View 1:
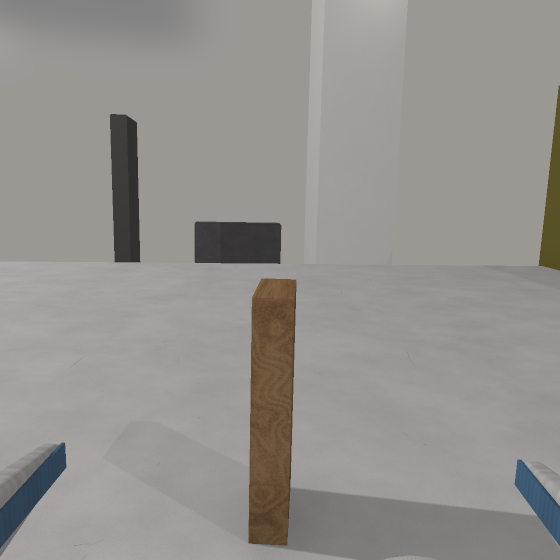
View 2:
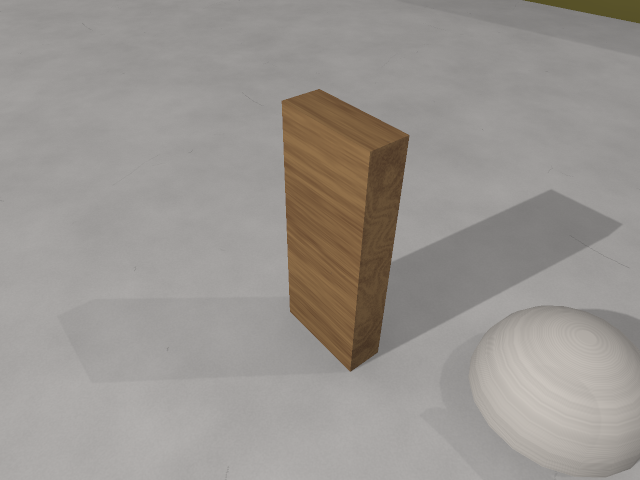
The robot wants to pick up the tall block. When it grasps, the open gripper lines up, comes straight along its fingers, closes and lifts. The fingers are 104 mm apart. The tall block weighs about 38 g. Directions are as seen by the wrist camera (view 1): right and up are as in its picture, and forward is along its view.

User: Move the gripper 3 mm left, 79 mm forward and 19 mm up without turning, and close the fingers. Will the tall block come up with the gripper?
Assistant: Yes
